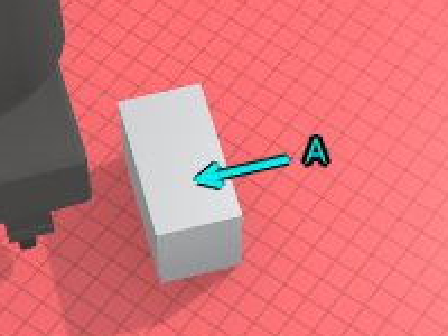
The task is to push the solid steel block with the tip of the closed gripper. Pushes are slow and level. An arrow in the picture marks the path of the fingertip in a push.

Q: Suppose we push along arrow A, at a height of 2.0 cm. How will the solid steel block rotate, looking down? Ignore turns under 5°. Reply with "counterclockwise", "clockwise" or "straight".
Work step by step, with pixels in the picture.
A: The push goes from (286, 159) to (199, 179).
In the picture, it goes mostly left.
The center of mass is at (180, 183).
The push's line passes through the center of mass.
Pushing left, through the center of mass, slides it with almost no turn.
Answer: straight
